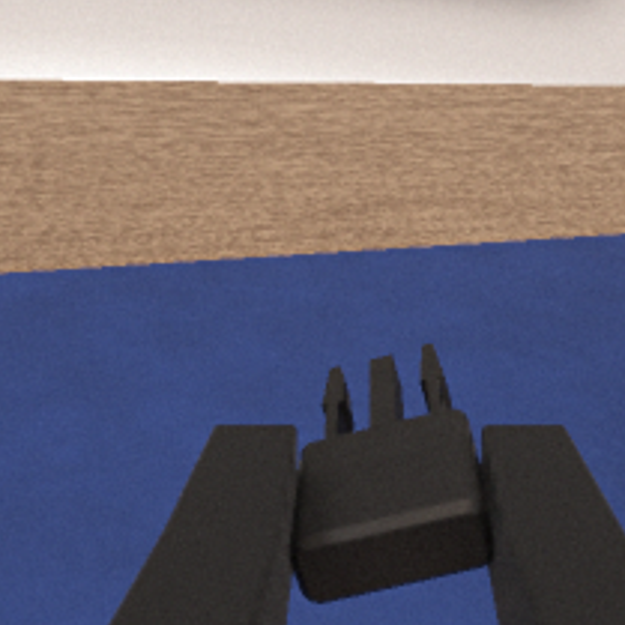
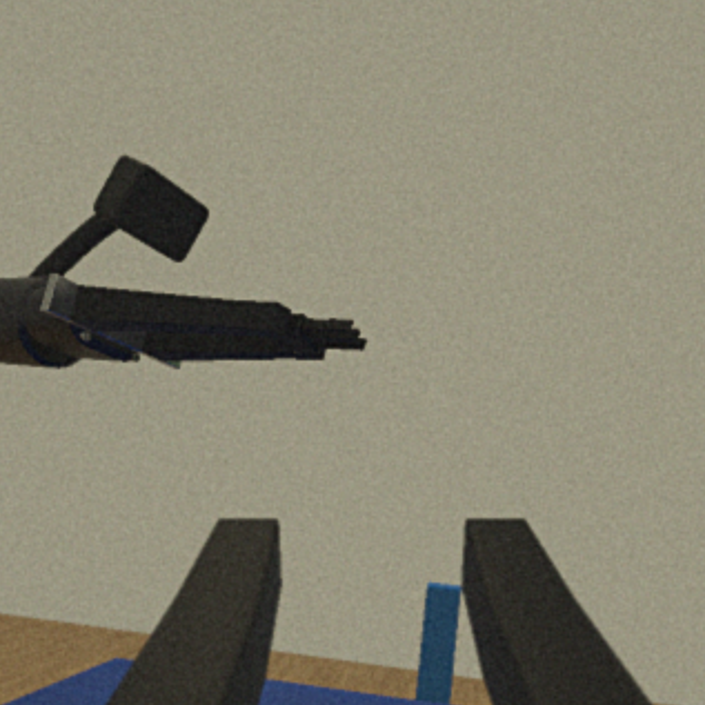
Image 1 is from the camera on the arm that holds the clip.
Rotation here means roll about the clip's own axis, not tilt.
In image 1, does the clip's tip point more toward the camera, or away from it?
away

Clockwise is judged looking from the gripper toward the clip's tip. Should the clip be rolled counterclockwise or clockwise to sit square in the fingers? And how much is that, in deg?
clockwise, 15 degrees
